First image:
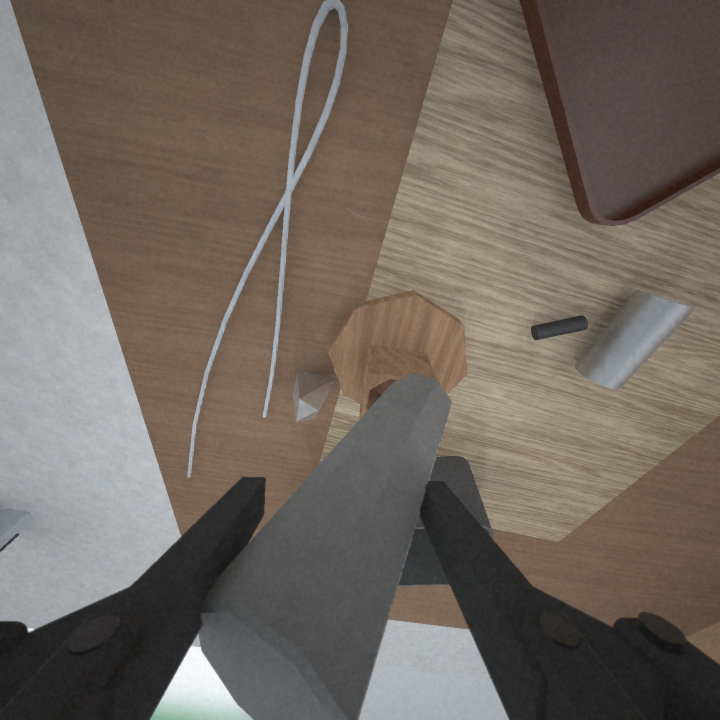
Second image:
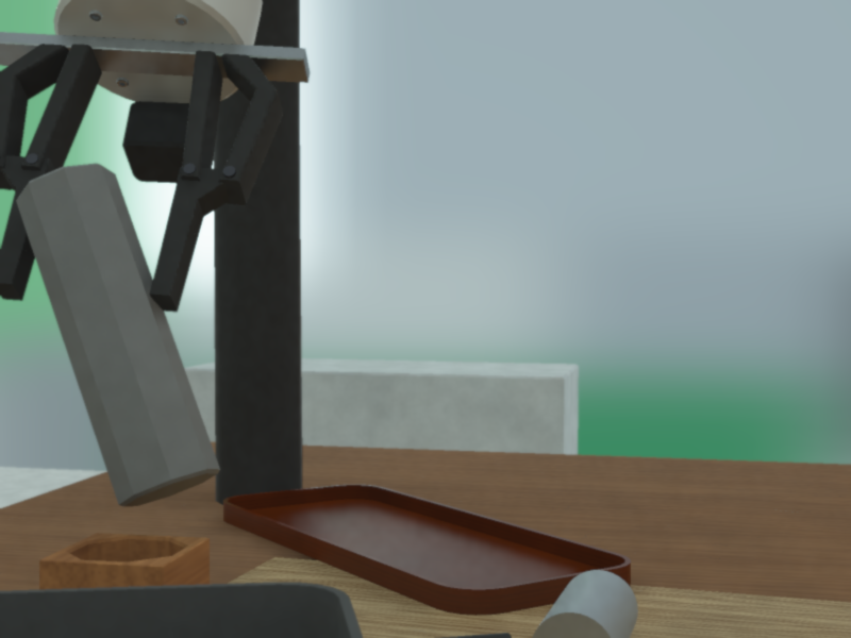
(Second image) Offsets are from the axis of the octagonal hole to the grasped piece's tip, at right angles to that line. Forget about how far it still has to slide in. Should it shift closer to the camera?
Yes
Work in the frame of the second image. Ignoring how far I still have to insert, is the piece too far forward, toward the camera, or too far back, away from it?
It's too far back.
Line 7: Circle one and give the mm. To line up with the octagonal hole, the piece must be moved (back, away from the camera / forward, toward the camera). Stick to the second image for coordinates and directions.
Forward, toward the camera, 12.3 mm
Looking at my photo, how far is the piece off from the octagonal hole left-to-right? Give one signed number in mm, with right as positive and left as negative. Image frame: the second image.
+14.5 mm
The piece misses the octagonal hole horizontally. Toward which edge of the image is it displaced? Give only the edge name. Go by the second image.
right
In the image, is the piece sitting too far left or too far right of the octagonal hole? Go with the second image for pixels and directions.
Right
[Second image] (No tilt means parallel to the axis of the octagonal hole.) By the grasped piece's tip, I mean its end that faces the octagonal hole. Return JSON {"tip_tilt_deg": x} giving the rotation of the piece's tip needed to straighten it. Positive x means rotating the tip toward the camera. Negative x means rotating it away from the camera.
{"tip_tilt_deg": -17}
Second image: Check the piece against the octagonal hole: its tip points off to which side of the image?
Right
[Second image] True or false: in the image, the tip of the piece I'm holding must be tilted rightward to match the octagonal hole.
False
